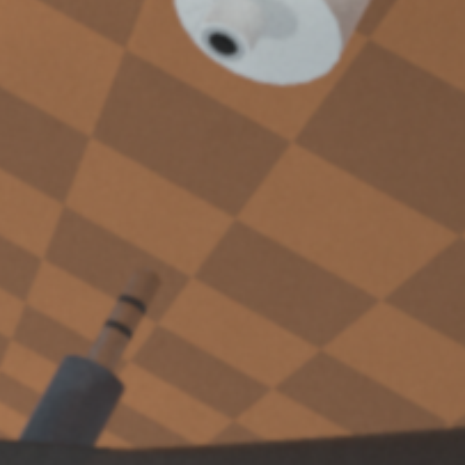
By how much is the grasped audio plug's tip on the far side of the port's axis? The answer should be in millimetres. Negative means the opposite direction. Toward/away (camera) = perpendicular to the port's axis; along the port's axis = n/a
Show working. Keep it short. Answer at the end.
Tip at (149, 273), port at (223, 44)
Gap along the axis ≈ 33.7 mm
Pushed straight in, it lands at (271, 55)
Its miss has a component of 13.6 px toward the camera
Scale that way ≈ 4.93 px/mm
Offset = 13.6 / 4.93 = 2.8 mm
Answer: -2.8
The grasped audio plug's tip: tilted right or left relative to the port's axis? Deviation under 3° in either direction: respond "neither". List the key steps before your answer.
Tip at (149, 273)
20 mm back along its center line: (69, 419)
If it were straight, that would be at (68, 419)
The difference has a component of 0.9 px right
At about 9.09 px/mm, that's 0.9 / 9.09 = 0.1 mm
Its tail end leans asin(0.1 / 20) = 0° that way
Answer: neither
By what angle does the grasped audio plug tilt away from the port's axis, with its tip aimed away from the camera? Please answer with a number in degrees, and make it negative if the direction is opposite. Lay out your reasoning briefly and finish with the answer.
Tip at (149, 273)
20 mm back along its center line: (69, 419)
If it were straight, that would be at (68, 419)
The difference has a component of 0.1 px away from the camera
At about 2.66 px/mm, that's 0.1 / 2.66 = 0.0 mm
Its tail end leans asin(0.0 / 20) = 0° that way
Answer: 0
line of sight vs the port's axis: 55°
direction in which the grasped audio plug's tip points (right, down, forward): [0.47, -0.83, 0.30]
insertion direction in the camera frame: [0.48, -0.83, 0.30]
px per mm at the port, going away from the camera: 4.8
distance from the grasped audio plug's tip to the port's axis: 6.5 mm
